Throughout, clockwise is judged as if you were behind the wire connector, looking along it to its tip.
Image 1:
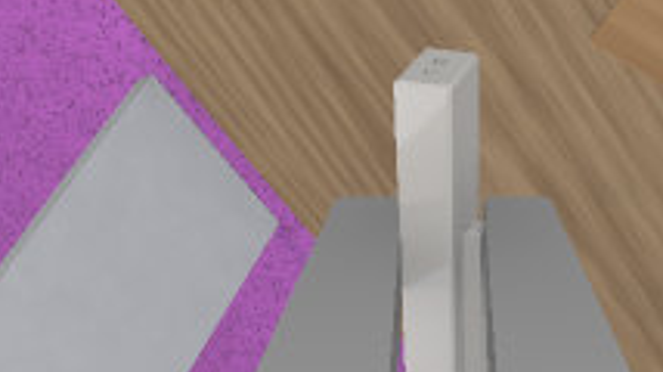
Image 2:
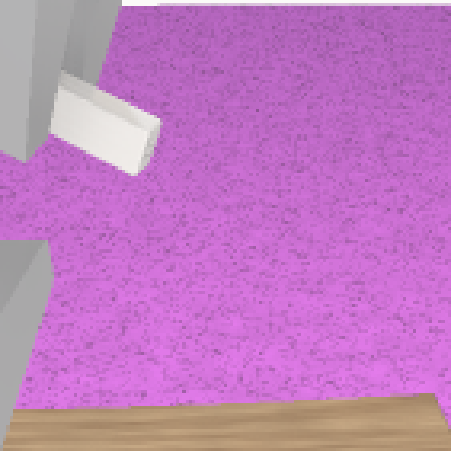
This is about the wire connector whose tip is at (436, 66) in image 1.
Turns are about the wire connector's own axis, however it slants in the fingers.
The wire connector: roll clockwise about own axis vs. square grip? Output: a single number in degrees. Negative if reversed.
-19
